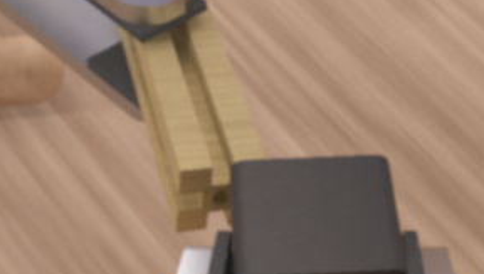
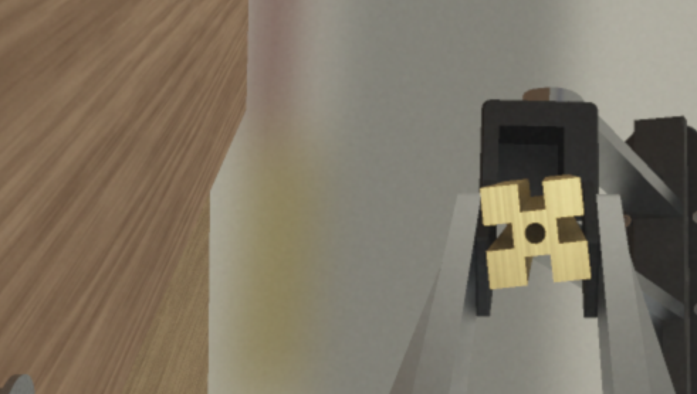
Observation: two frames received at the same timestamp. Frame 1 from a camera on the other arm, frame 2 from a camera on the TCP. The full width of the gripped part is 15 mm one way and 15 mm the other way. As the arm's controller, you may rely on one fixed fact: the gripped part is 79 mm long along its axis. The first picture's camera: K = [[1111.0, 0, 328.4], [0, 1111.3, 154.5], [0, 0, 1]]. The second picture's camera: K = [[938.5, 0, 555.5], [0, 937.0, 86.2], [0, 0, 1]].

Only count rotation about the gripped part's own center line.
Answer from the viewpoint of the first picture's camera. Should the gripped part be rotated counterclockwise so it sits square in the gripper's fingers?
Yes
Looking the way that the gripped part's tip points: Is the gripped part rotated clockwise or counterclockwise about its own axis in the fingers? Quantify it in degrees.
7 degrees counterclockwise
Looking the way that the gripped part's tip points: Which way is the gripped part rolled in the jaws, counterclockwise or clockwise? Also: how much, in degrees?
7 degrees counterclockwise
